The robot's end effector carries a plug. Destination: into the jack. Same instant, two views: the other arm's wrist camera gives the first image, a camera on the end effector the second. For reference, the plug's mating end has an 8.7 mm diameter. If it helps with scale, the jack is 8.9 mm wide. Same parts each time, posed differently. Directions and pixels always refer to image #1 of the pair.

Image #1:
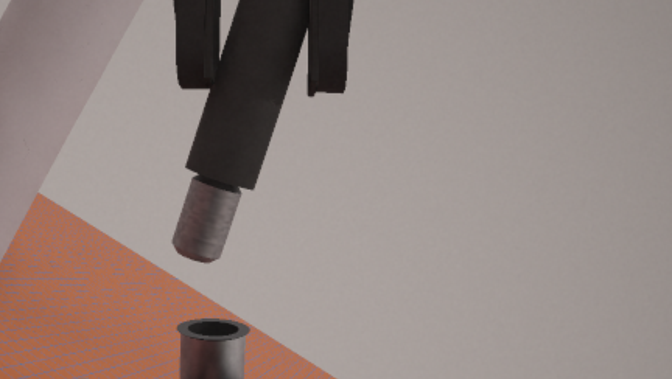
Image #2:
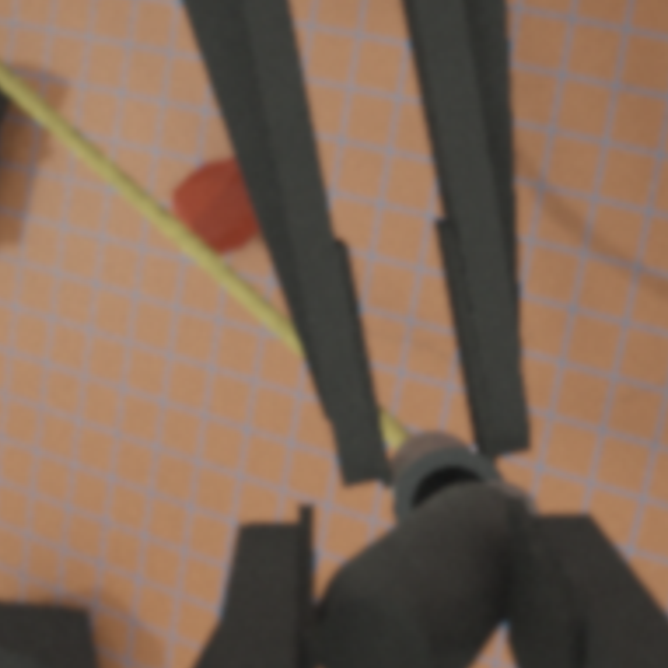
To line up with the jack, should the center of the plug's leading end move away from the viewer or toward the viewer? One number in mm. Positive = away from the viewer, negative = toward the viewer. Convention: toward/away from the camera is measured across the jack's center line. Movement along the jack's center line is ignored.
-0.1

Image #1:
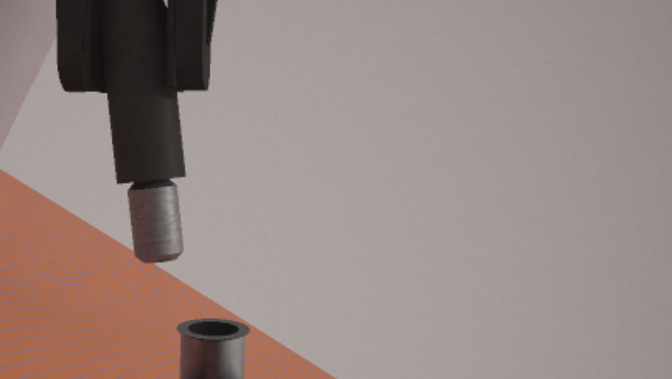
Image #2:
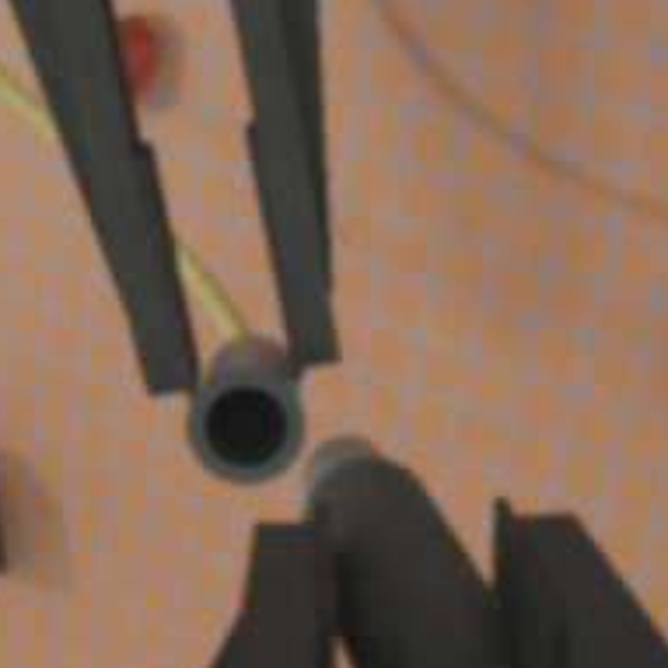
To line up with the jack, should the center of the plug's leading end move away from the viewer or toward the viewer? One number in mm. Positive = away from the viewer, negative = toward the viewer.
-3.5
